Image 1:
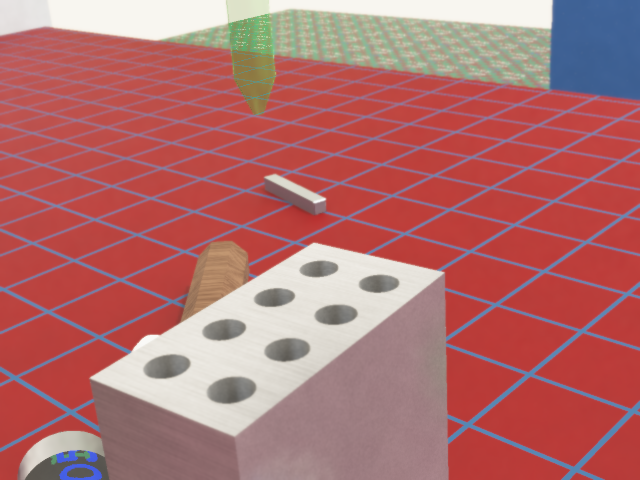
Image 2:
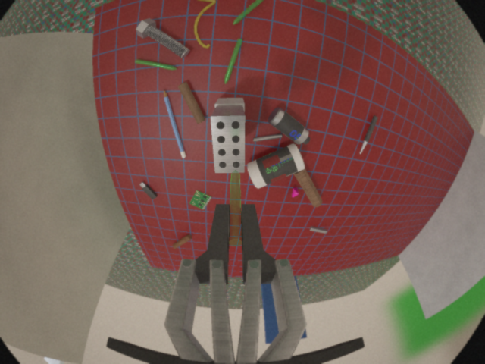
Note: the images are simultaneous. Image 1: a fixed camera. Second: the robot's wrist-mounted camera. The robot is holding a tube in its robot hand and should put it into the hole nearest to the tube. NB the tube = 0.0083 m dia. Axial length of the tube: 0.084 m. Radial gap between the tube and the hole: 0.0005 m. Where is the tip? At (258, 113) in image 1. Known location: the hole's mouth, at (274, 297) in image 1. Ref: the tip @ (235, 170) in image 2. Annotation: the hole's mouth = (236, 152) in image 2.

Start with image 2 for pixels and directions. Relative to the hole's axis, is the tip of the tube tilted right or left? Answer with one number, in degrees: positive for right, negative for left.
0.0
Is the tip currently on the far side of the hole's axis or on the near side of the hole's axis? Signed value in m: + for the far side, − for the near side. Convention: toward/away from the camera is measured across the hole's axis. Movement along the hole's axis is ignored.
0.0000
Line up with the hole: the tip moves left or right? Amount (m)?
right, 0.0007 m
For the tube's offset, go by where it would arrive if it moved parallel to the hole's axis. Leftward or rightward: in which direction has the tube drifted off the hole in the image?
Leftward
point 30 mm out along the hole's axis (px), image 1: (261, 169)
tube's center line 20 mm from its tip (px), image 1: (248, 14)
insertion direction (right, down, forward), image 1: [0.07, 0.92, 0.39]
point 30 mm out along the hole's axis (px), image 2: (236, 164)
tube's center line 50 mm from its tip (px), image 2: (235, 205)
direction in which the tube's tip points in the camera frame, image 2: [0.00, -0.56, 0.83]
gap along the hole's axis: 0.0421 m
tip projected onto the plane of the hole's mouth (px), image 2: (235, 152)
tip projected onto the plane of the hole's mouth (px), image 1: (276, 298)
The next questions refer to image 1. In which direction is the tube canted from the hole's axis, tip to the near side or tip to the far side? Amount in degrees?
0.0 deg
